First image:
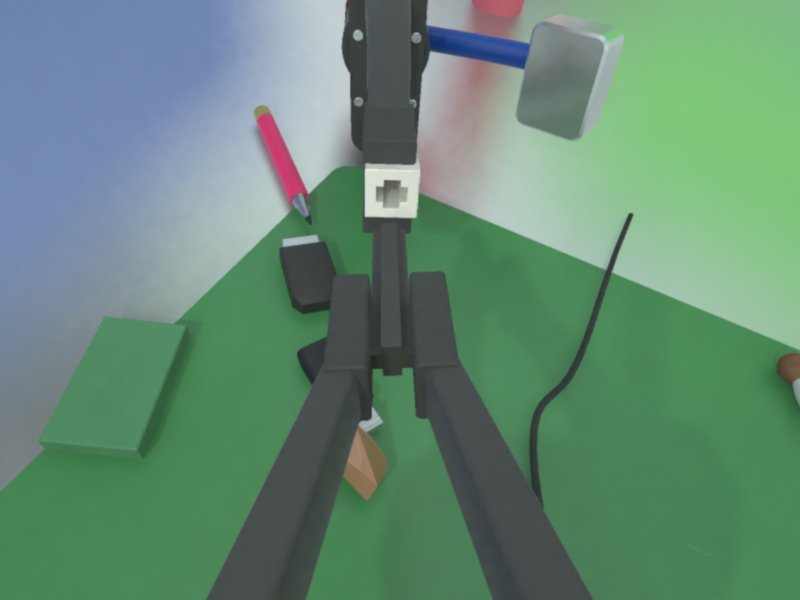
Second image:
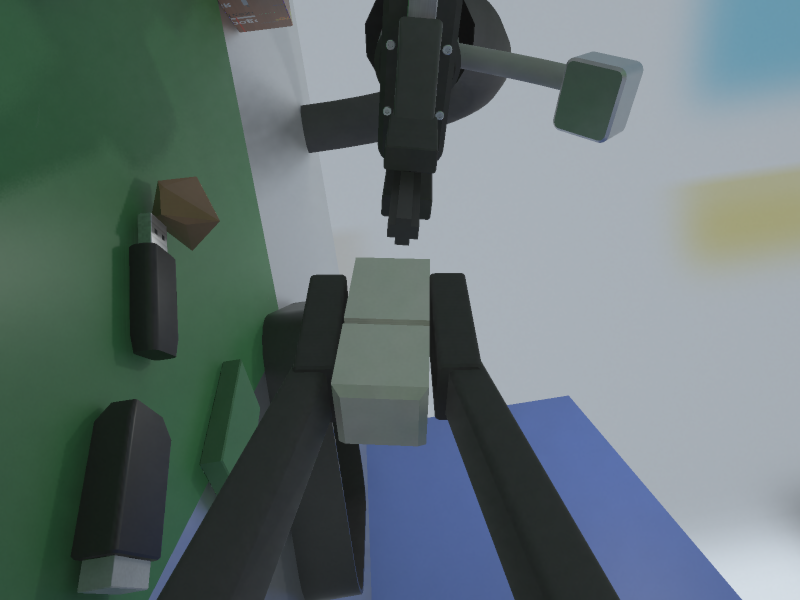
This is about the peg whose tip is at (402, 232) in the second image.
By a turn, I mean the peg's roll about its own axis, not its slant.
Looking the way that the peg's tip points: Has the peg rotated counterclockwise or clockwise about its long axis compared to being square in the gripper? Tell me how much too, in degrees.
0 deg
